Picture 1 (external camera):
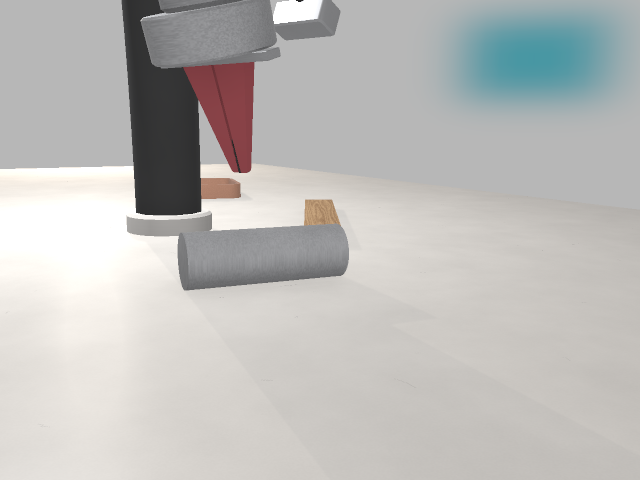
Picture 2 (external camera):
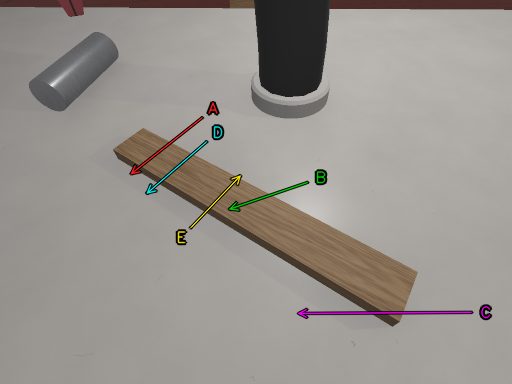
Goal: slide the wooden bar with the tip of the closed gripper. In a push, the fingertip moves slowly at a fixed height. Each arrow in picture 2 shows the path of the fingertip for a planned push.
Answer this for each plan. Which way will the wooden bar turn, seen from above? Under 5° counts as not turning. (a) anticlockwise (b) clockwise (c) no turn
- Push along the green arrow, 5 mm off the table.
c
